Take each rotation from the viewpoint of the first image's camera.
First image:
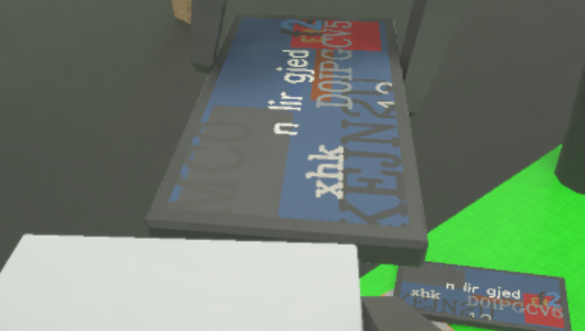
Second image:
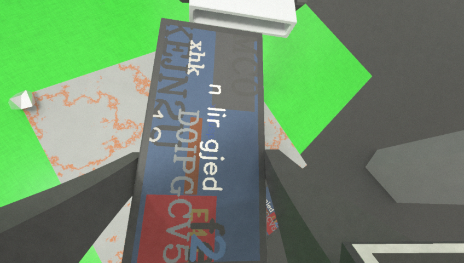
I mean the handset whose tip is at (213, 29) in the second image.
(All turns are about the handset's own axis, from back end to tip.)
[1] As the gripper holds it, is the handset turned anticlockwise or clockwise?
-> Anticlockwise
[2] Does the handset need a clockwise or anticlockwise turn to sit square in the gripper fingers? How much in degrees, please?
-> 11.8° clockwise
